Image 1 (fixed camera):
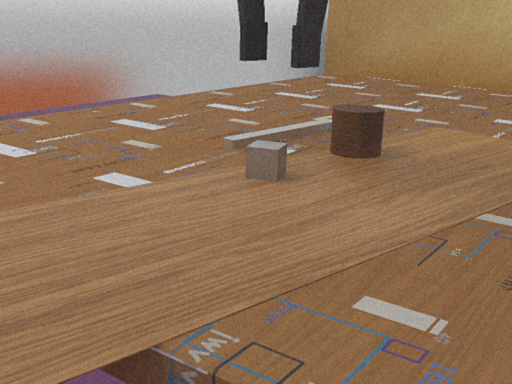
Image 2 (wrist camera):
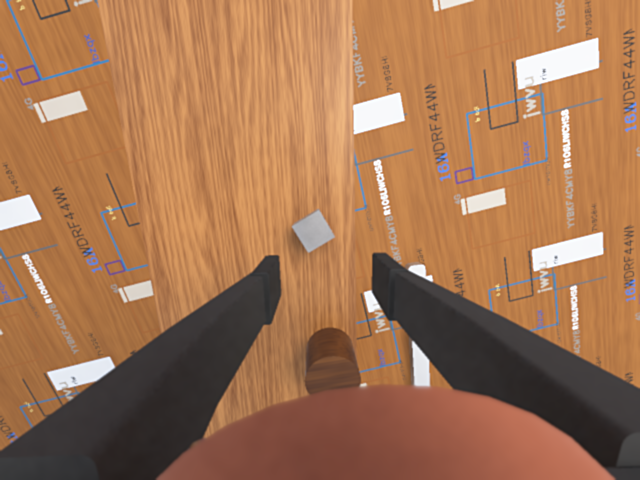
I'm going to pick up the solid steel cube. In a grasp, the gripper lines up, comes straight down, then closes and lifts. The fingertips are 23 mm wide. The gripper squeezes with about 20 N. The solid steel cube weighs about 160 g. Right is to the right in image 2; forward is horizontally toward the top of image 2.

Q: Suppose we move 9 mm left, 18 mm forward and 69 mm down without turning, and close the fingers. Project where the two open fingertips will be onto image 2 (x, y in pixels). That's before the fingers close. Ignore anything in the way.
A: (281, 228) and (343, 227)

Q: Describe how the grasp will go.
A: It's held firmly, and lifts cleanly.
